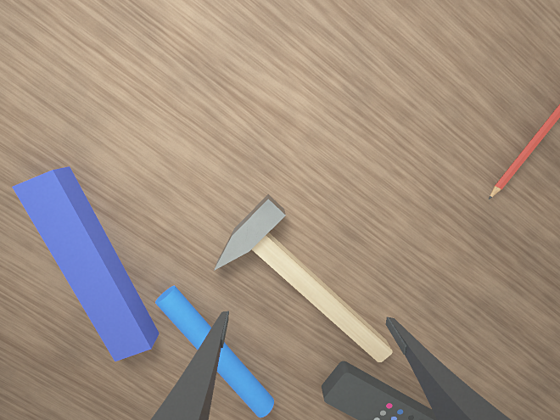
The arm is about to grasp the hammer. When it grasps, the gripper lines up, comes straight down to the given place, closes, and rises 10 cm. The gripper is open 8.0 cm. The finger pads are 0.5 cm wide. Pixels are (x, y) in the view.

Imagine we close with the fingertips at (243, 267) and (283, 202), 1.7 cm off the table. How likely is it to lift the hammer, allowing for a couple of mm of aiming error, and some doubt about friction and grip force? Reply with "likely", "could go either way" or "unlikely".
could go either way
